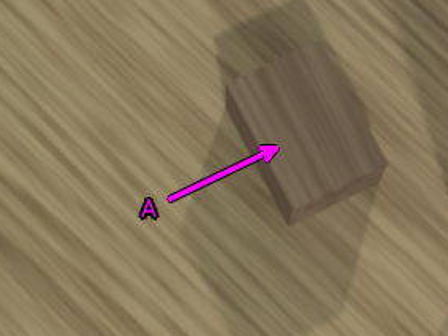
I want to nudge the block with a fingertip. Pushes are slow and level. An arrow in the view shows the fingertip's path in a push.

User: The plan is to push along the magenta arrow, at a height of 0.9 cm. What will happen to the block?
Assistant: It slides along with almost no turn.
